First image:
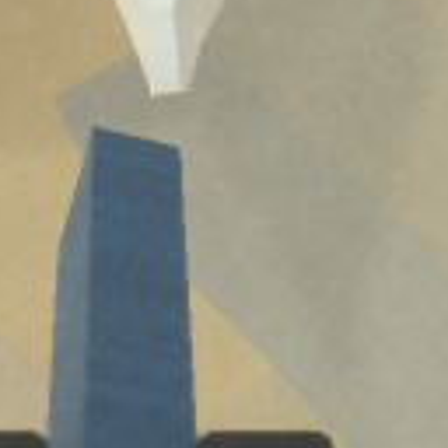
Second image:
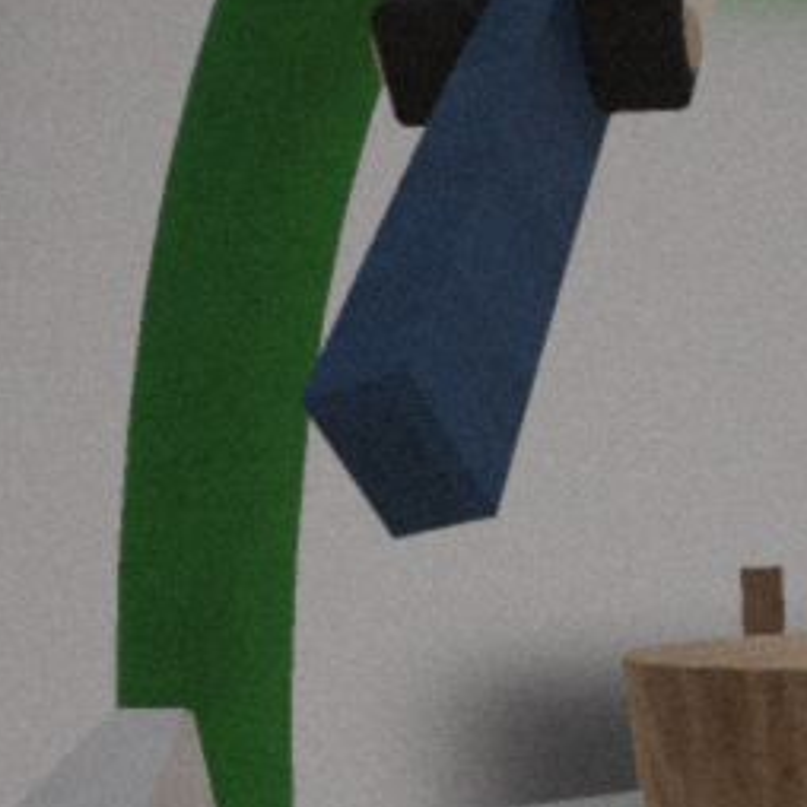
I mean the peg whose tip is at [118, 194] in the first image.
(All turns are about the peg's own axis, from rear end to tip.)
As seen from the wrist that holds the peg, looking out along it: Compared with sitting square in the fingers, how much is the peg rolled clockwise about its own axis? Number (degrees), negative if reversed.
15
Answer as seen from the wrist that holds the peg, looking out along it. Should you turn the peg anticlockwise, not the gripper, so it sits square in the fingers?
Yes
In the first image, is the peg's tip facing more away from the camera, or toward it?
Away
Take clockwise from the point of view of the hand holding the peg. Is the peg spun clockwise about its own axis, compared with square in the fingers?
Yes
